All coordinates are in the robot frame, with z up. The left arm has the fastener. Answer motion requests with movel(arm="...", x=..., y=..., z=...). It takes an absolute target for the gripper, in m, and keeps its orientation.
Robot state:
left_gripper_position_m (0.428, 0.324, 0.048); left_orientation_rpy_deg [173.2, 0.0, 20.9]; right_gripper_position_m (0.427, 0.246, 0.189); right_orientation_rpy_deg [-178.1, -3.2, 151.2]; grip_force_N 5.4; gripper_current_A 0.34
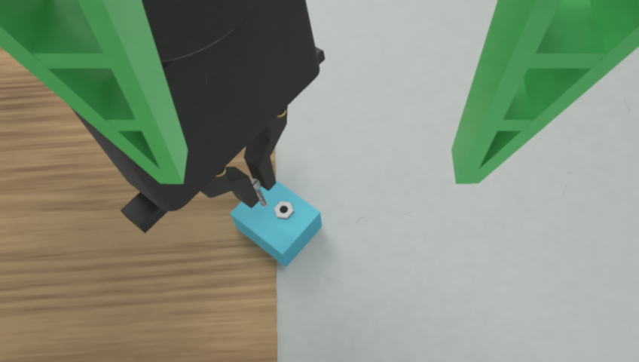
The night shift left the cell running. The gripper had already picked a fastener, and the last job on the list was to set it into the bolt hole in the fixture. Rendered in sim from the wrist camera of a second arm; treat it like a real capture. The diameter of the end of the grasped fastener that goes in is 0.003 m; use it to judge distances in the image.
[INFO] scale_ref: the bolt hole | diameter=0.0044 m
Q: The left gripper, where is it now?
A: (0.428, 0.324, 0.048)

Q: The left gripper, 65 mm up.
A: movel(arm="left", x=0.428, y=0.324, z=0.113)

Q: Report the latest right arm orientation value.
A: [-178.1, -3.2, 151.2]
